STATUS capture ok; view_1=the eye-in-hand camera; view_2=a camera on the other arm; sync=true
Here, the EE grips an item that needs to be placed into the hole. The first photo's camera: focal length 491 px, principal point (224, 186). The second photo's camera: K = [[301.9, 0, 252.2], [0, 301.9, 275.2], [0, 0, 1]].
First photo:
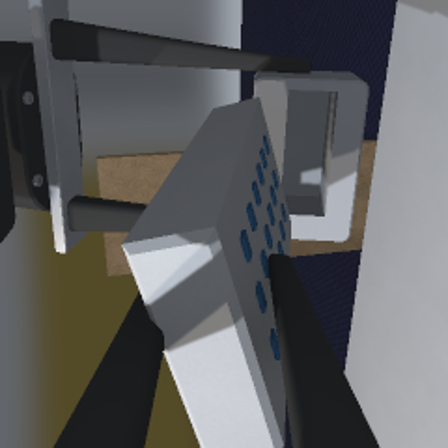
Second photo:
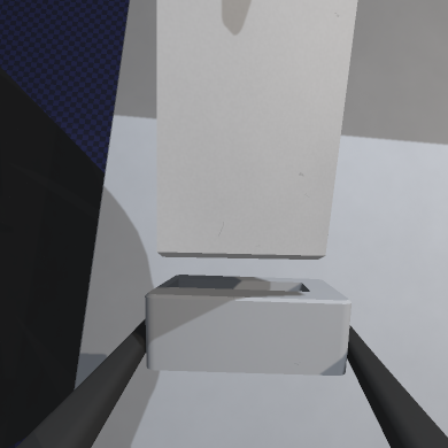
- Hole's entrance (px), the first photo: (307, 155)
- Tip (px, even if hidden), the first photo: (254, 165)
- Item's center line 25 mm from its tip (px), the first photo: (246, 195)
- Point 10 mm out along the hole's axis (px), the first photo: (310, 164)
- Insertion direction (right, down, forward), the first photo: [0.07, -0.35, 0.93]
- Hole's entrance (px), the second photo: (239, 284)
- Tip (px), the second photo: (240, 254)
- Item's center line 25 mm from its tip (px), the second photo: (246, 160)
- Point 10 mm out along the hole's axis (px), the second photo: (240, 256)
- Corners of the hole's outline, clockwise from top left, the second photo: (166, 287), (178, 278), (301, 282), (310, 291)
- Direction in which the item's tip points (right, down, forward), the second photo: [-0.07, 0.97, 0.22]
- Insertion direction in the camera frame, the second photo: [-0.03, 0.99, 0.15]
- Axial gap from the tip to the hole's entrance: 12.1 mm
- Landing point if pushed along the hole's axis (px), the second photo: (239, 296)
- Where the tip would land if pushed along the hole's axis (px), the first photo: (254, 155)

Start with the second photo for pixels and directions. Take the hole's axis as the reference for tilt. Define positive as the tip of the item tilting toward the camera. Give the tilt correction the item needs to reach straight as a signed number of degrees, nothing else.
4

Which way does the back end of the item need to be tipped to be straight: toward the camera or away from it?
The back end needs to be tipped away from the camera.

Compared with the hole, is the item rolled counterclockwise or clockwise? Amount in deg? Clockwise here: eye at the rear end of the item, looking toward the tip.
17° counterclockwise

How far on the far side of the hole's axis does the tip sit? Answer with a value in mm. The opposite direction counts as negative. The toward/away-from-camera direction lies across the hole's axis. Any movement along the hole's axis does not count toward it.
-18.8

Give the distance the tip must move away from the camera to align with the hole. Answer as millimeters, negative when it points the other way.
18.8

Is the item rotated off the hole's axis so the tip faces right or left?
Left

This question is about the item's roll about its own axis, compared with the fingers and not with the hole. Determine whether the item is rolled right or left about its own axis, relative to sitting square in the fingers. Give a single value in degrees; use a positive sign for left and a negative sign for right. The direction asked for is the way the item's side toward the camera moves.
-17

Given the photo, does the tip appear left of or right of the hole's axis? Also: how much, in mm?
0.0 mm
